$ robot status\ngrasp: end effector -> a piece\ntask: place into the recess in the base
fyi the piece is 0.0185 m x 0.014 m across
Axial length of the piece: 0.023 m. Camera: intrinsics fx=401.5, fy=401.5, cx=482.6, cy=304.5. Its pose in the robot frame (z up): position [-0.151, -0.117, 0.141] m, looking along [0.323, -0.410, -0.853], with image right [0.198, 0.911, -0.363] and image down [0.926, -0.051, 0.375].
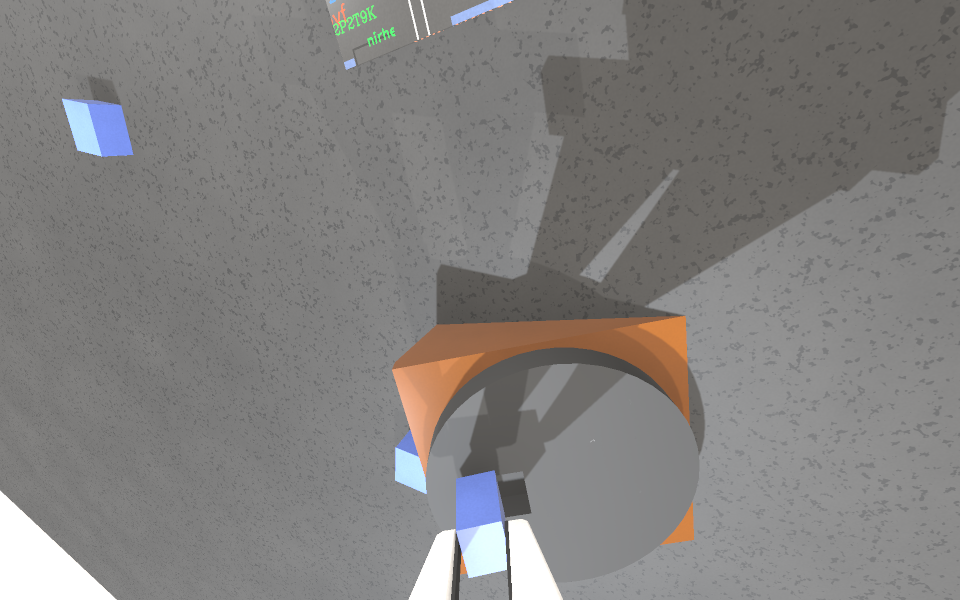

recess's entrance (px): (506, 496)
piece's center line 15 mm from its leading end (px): (483, 528)
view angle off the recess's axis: 45 degrees
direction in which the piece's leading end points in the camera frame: [-0.06, -0.25, 0.97]
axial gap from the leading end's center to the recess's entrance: 2.3 mm
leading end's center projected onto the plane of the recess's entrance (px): (480, 490)
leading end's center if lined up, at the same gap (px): (506, 500)
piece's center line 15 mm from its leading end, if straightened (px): (480, 531)
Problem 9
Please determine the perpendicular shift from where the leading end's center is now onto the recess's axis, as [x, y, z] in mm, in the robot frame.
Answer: [4.3, 8.2, -3.3]
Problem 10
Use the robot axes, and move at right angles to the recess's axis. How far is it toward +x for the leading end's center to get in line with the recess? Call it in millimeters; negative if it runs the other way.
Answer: 4.3
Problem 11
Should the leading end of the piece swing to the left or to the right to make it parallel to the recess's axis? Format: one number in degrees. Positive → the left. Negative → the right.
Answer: -4
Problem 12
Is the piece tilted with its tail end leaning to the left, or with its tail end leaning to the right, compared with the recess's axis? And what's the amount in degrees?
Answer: 4 degrees right
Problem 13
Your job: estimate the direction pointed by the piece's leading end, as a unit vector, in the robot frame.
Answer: [0.06, -0.44, -0.90]
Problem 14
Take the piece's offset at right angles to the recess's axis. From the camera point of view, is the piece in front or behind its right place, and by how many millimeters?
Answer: In front, 2.8 mm
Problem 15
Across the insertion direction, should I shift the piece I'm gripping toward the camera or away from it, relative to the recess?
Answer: I should shift it away from the camera.
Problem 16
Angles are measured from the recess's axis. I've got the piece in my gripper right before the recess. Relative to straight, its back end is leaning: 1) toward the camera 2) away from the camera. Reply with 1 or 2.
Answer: 1
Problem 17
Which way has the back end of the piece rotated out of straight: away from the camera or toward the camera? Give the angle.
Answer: Toward the camera, 4°
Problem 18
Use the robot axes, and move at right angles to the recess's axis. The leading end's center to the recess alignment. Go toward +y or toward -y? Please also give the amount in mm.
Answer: 8.2 mm +y
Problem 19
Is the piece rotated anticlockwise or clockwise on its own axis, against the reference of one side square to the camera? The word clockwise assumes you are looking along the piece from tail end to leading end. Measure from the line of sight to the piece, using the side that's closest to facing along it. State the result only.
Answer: anticlockwise
